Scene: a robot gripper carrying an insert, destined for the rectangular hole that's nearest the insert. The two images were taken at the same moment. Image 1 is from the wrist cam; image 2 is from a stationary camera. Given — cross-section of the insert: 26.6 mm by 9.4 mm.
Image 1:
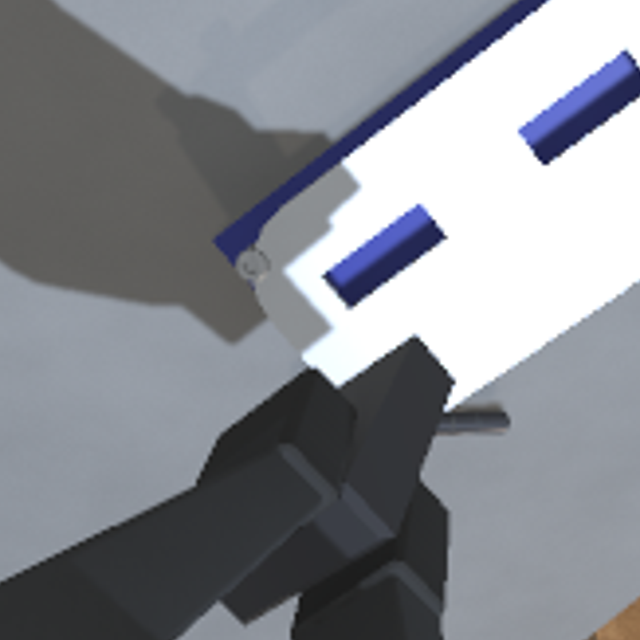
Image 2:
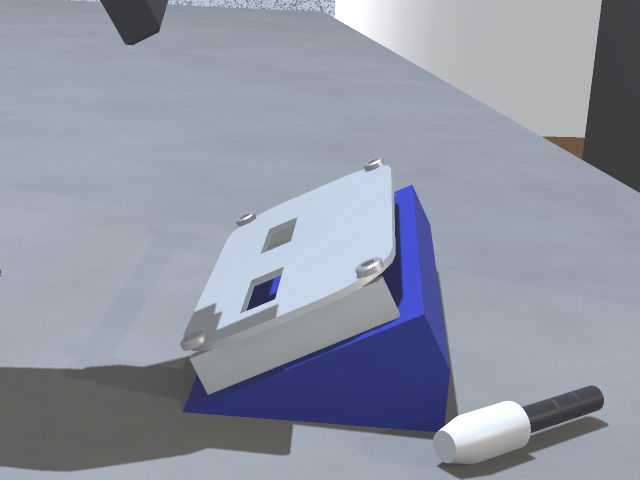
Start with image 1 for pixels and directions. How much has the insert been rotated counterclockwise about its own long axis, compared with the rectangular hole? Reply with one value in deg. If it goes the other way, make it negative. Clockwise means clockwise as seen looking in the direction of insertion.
2

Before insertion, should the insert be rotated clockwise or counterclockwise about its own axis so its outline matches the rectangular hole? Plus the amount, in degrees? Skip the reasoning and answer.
2° clockwise

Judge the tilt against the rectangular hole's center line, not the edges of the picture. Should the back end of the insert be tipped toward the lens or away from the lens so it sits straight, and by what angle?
Toward the lens, 7°

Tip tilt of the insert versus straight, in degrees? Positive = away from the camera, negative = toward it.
-7°

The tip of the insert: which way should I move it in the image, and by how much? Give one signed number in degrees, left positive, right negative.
7°

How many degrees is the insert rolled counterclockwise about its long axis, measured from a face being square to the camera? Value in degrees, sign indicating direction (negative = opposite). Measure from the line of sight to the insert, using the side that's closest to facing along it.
-26
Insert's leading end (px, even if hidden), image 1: x=372, y=396
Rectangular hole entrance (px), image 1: x=383, y=257
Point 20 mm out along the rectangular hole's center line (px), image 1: x=375, y=287
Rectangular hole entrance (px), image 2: x=262, y=289
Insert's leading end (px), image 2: x=150, y=25
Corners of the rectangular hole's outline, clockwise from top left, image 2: x=251, y=280, x=284, y=266, x=275, y=299, x=239, y=313
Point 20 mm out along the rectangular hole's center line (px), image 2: x=229, y=220
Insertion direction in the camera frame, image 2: [0.41, 0.88, 0.23]
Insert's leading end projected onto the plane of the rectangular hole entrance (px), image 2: x=273, y=281
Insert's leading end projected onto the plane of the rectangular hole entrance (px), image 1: x=402, y=259

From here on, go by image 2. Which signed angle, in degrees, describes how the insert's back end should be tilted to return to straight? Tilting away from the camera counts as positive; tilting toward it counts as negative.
+9°

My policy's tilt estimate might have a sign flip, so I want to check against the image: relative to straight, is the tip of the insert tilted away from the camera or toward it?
The tip is tilted away from the camera.
